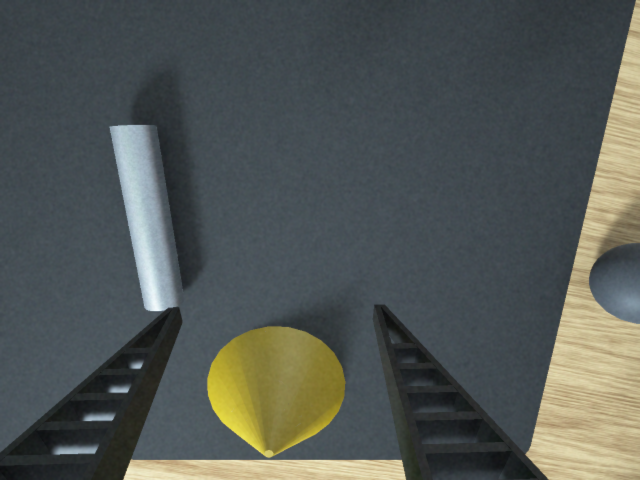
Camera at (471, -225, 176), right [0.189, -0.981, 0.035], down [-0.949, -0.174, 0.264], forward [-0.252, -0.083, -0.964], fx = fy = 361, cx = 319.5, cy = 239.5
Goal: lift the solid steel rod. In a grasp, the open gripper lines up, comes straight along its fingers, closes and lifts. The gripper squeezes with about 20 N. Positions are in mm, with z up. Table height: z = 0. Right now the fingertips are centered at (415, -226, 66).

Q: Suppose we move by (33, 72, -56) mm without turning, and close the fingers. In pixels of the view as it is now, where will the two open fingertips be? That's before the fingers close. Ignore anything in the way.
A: (64, 164) and (211, 164)

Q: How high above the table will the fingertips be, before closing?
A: 10 mm

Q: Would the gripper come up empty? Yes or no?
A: No
